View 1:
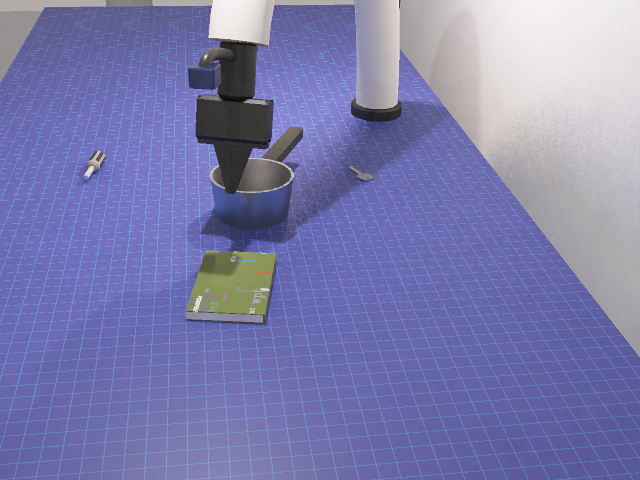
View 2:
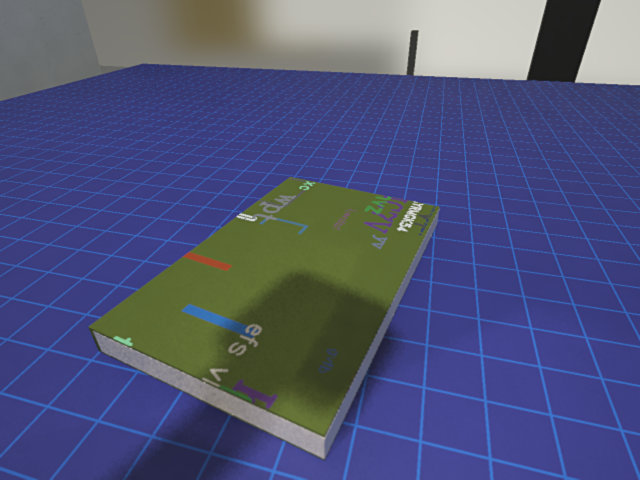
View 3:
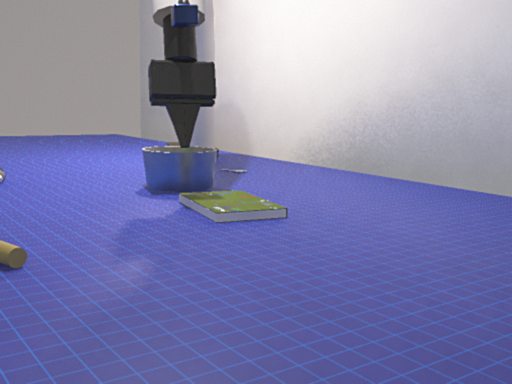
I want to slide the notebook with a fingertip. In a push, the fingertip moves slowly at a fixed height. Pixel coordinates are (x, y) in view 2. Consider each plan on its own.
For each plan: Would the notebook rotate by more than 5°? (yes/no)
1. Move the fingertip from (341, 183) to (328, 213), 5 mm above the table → no
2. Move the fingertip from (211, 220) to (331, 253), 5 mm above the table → yes
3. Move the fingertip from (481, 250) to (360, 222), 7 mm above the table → yes
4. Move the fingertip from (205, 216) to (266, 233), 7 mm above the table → yes
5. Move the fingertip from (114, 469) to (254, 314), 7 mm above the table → no
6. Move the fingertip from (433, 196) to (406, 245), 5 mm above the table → yes
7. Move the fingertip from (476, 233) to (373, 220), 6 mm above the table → yes
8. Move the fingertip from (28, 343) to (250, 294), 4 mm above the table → yes
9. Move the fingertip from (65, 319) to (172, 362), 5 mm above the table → yes
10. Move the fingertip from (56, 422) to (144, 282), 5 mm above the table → yes
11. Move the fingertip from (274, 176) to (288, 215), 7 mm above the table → yes
